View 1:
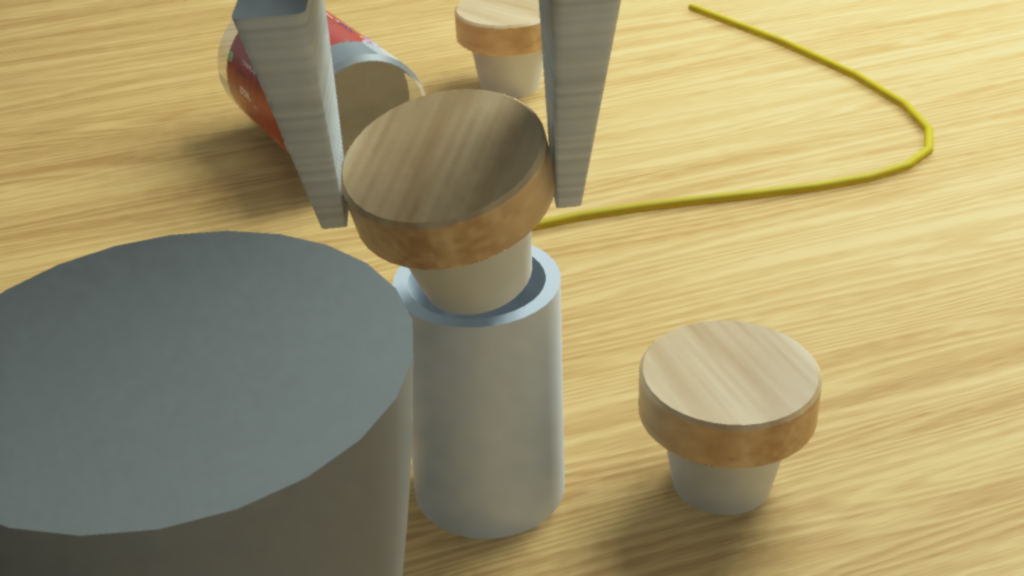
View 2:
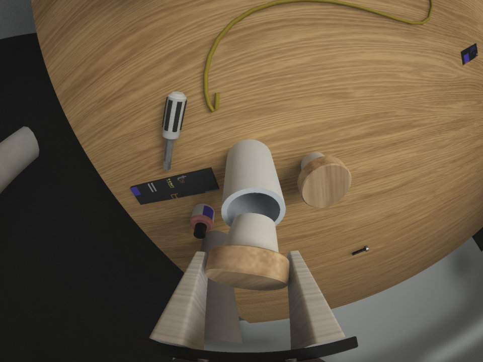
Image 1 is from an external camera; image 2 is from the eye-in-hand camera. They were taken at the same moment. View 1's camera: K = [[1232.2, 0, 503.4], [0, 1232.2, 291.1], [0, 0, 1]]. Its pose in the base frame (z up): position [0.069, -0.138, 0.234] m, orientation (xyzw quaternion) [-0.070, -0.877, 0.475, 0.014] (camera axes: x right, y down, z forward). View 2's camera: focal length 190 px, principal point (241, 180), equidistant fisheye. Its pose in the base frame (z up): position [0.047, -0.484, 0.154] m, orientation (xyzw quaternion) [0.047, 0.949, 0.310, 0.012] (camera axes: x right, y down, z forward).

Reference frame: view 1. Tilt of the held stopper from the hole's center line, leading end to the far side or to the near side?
Far side
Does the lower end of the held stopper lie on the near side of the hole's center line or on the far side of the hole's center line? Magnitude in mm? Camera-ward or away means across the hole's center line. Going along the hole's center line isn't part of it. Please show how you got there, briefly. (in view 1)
View 1: leading end at (477, 273), hole at (476, 279)
View 2: leading end at (254, 224), hole at (253, 213)
Let g be the gap along the axis, d the offset away from view 1's camera, and s the offset to the right in view 1
s ≈ 0.3 mm
In view 1 it looks 1.4 mm out along the axis: 0.84 g + 0.54 d = 1.4
In view 2 it looks 7.3 mm out along the axis: 0.72 g - 0.69 d + 0.06 s = 7.3
Solving: g = 5.1 mm, d = -5.3 mm
So: Near side, 5.3 mm
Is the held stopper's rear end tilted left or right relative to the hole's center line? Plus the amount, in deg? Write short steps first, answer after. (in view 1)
Leading end at (477, 273)
30 mm back along its center line: (449, 181)
If it were straight, that would be at (470, 163)
The difference has a component of 21.6 px left
At about 4.39 px/mm, that's 21.6 / 4.39 = 4.9 mm
Its rear end leans asin(4.9 / 30) = 9° that way, so its leading end points right
So: Left, 9°
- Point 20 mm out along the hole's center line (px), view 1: (472, 209)
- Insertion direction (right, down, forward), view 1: [0.04, 0.84, 0.55]
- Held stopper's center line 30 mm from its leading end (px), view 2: (247, 268)
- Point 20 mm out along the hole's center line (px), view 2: (255, 238)
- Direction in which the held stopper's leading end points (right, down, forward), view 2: [0.15, -0.74, 0.66]
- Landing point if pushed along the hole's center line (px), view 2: (253, 218)
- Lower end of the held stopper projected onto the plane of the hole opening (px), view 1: (478, 290)
